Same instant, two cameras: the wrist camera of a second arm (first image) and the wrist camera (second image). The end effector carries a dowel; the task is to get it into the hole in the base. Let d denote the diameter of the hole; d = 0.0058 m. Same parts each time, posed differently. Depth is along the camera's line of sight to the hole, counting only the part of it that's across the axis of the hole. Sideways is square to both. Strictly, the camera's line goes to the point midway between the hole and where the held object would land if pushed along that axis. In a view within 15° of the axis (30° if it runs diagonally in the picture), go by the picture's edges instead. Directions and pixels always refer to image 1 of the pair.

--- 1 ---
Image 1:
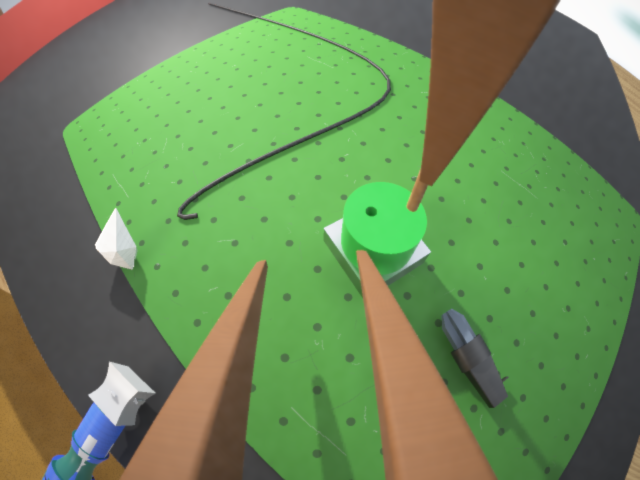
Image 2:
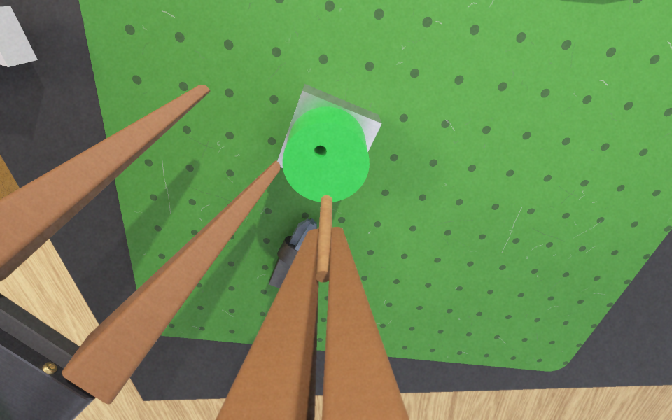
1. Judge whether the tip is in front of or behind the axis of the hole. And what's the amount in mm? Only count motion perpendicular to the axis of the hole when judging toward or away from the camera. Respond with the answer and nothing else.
In front, 1.4 mm

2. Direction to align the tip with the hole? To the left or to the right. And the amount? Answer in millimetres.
Left, 16.7 mm

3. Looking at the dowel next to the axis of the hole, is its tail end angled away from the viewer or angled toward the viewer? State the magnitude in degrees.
0 degrees

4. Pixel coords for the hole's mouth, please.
(371, 211)

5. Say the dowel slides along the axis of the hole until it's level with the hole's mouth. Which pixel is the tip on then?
(404, 225)

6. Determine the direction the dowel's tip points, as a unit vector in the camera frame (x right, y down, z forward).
[0.00, 0.48, 0.88]

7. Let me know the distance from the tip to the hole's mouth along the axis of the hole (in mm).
15.2 mm

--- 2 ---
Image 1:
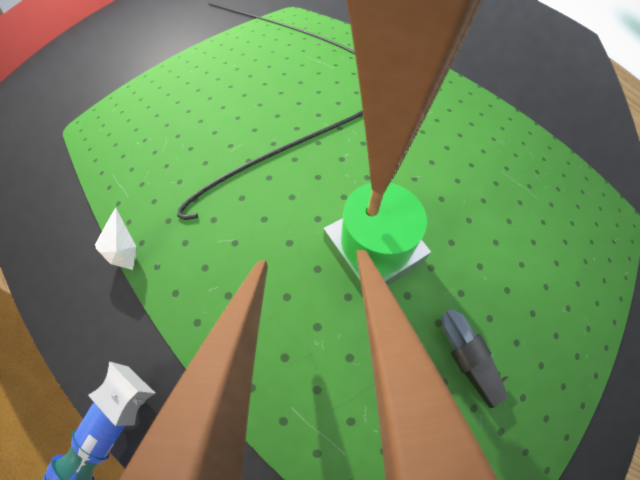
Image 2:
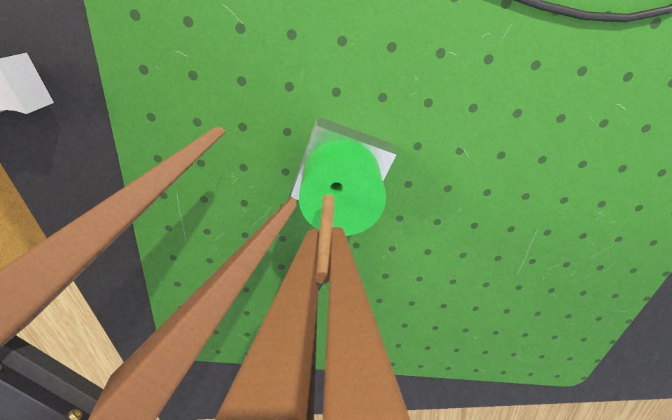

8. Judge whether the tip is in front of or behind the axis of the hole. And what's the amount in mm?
In front, 4.1 mm

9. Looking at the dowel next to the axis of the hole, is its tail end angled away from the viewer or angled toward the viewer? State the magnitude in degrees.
Toward, 2 degrees

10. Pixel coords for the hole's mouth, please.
(371, 211)

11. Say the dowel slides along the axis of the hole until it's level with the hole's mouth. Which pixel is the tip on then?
(371, 218)

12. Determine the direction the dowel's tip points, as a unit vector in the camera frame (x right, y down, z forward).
[0.00, 0.45, 0.89]

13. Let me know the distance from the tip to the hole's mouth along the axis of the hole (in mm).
6.3 mm

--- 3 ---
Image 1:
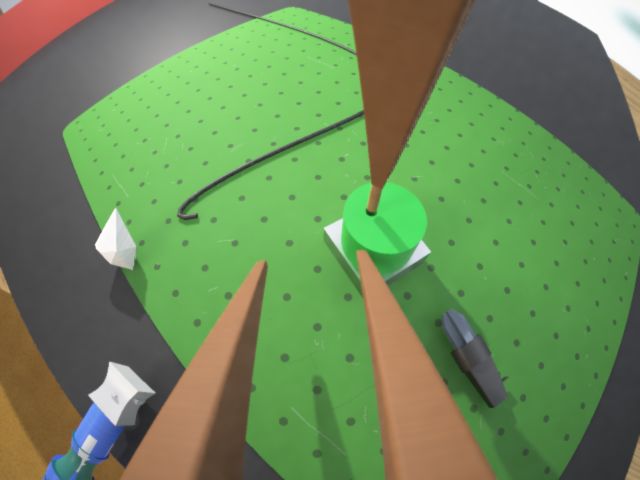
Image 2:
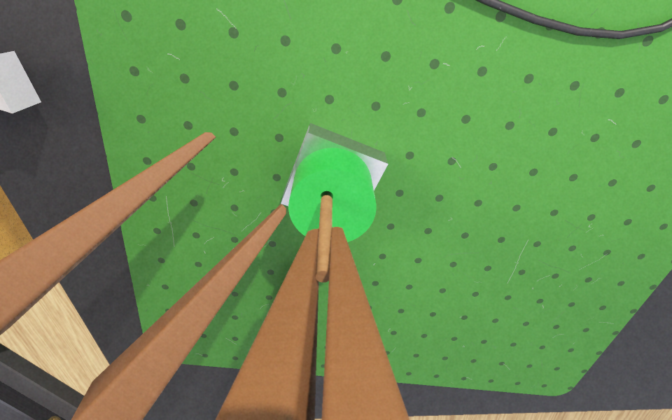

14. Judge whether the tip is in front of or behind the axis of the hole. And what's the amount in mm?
0.0 mm

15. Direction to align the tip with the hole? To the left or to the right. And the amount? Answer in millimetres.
0.0 mm

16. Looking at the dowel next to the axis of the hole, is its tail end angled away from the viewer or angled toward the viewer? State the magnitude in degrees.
0 degrees

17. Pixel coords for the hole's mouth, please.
(371, 211)

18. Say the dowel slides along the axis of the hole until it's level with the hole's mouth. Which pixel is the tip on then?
(371, 211)

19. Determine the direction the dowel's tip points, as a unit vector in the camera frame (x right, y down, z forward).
[0.00, 0.48, 0.88]

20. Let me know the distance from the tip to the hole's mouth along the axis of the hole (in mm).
3.2 mm

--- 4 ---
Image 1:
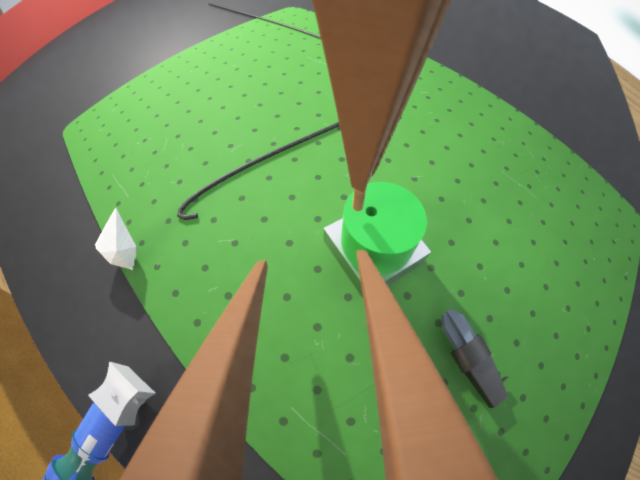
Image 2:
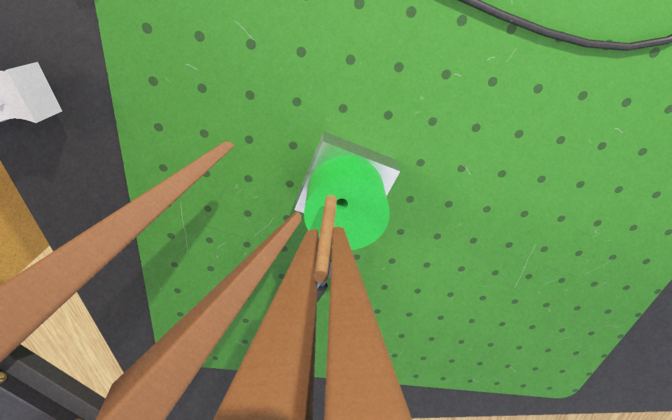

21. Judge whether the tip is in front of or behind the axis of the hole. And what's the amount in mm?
In front, 2.4 mm

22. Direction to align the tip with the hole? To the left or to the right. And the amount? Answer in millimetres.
Right, 6.5 mm

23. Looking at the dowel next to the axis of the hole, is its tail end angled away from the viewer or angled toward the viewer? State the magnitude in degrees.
Toward, 3 degrees

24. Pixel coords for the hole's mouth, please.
(371, 211)

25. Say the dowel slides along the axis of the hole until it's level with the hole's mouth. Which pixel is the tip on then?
(356, 212)

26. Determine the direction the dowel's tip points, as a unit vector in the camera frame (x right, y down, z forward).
[0.03, 0.43, 0.90]

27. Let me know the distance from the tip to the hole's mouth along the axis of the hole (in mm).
5.0 mm
